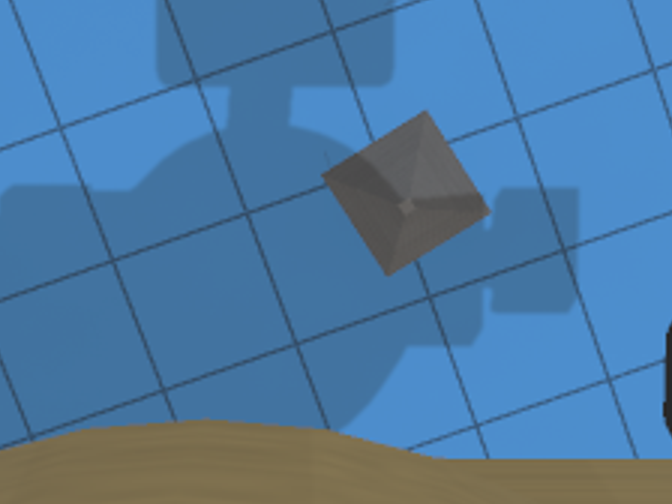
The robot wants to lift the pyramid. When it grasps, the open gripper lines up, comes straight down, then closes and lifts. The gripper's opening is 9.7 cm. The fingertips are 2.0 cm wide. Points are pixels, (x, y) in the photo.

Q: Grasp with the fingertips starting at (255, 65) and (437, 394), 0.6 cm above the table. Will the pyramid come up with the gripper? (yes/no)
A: no
